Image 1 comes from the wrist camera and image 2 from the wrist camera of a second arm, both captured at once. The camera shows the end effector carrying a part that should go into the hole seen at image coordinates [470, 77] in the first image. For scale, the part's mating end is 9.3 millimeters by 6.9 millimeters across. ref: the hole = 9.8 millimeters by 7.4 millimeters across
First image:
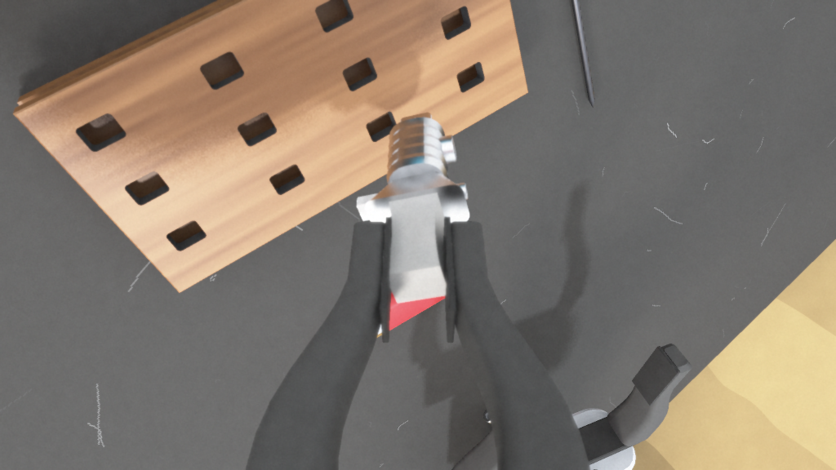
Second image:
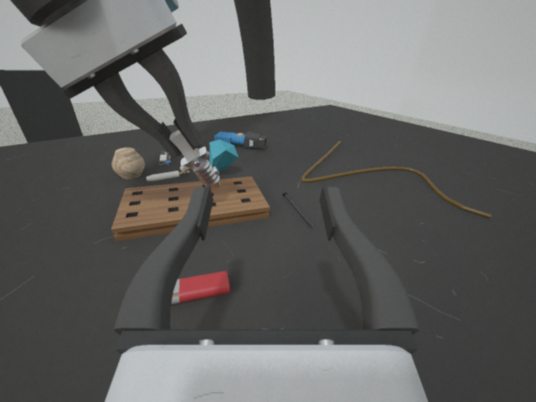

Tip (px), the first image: (417, 124)
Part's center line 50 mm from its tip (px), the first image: (417, 243)
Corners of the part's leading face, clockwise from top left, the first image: (400, 118), (429, 111), (434, 129), (406, 135)
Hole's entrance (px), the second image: (245, 200)
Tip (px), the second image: (216, 187)
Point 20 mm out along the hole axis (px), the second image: (246, 183)
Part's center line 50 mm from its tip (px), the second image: (185, 145)
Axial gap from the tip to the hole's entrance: 17 mm
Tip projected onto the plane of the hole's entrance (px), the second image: (217, 201)
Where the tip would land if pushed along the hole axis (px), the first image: (395, 106)
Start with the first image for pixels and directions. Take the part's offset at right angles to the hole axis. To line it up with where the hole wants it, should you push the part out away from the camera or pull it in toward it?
Push out
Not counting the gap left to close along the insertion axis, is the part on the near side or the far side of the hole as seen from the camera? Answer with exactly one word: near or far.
near
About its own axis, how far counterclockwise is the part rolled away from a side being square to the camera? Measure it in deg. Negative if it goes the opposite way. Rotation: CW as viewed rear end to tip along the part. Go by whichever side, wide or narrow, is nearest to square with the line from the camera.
14
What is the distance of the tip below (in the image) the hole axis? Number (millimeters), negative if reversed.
21
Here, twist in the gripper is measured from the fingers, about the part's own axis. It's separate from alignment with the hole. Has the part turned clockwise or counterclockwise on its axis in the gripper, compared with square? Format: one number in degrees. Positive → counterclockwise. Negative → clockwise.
14
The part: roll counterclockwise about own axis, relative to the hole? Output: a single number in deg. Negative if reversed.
-3
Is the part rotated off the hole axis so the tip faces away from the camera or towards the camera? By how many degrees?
Away, 15°
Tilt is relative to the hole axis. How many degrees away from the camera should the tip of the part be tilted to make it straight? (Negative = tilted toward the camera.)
-15°
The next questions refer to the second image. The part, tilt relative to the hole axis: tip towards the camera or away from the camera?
Away
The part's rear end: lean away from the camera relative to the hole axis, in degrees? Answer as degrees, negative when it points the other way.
-8
